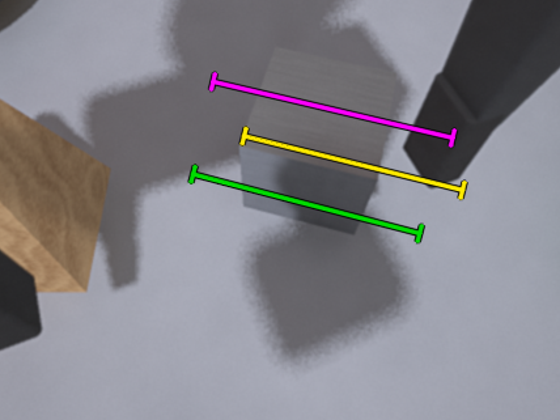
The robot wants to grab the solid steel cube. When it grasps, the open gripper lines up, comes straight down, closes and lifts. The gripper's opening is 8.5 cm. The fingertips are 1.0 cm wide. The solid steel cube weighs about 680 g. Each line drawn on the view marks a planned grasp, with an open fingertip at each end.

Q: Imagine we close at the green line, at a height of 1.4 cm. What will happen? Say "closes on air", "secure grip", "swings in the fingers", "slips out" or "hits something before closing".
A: secure grip
